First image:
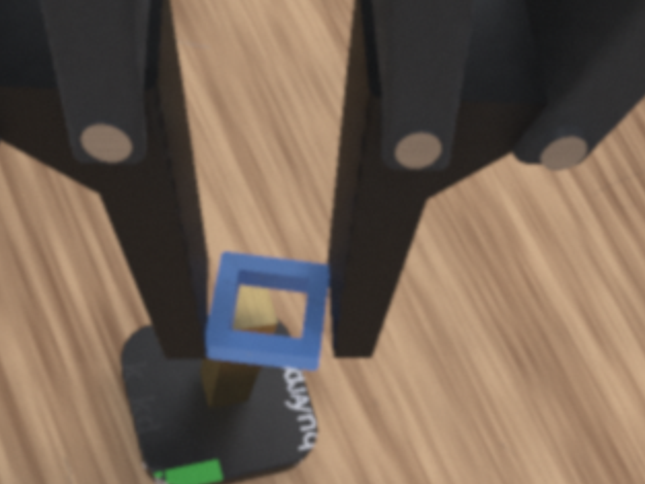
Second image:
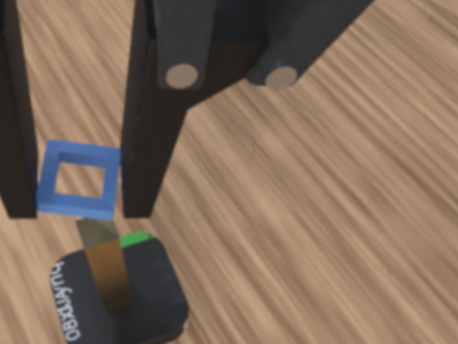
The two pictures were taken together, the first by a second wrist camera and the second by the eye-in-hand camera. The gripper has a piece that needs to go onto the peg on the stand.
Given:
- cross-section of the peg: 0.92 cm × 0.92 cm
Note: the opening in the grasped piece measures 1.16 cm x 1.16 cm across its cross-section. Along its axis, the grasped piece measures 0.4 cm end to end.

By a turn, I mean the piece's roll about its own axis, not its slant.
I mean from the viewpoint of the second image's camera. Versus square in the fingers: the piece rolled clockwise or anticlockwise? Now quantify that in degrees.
8 degrees clockwise
